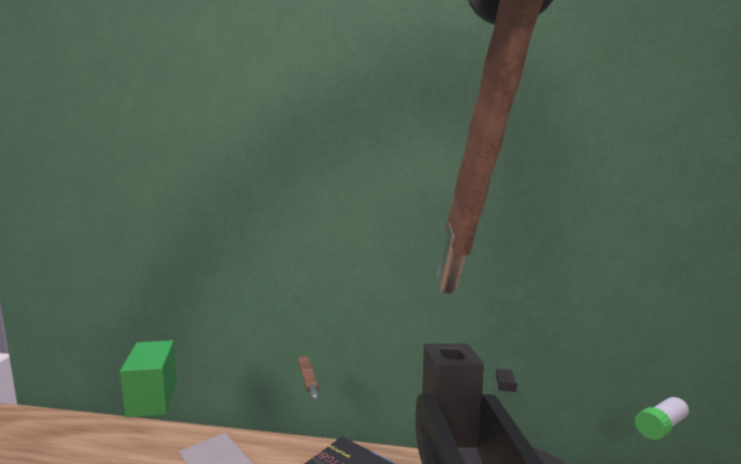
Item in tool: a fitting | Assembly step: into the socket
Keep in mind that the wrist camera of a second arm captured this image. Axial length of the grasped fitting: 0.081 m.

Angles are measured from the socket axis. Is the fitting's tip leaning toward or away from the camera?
It's leaning away from the camera.
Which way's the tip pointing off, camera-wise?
Away from the camera.
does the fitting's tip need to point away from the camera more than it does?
no
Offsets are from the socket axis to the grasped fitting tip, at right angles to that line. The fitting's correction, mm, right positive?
3 mm
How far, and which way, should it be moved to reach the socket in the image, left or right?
3 mm right
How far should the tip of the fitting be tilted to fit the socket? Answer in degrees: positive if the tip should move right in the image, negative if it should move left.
+9.0°
